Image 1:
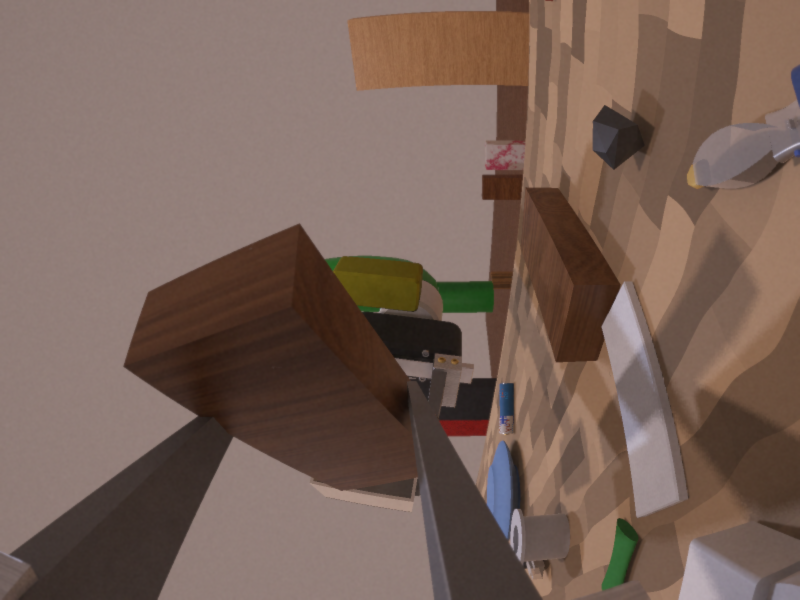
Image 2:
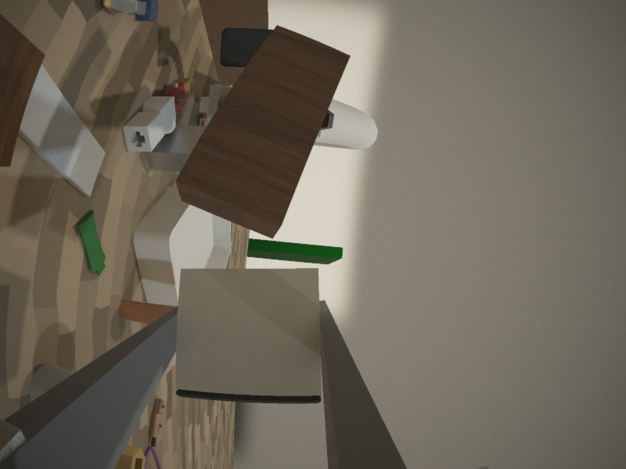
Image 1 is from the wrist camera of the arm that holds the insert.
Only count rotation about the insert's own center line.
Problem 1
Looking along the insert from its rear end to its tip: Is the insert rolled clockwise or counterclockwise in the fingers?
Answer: Counterclockwise

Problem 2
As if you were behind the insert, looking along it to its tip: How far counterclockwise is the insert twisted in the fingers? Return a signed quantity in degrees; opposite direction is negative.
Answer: 2

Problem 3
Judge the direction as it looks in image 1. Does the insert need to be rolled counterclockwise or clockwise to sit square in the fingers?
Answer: Clockwise

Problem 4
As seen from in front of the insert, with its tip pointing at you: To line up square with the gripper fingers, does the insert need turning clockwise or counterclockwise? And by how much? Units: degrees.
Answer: Counterclockwise, 2 degrees

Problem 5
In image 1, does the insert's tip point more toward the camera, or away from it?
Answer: Away
